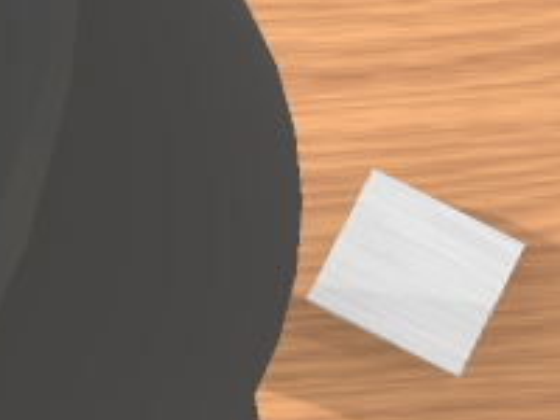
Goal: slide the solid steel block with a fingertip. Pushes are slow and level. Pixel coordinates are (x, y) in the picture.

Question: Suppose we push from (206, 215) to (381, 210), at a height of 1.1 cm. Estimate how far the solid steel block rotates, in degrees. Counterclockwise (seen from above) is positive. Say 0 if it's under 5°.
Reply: -20
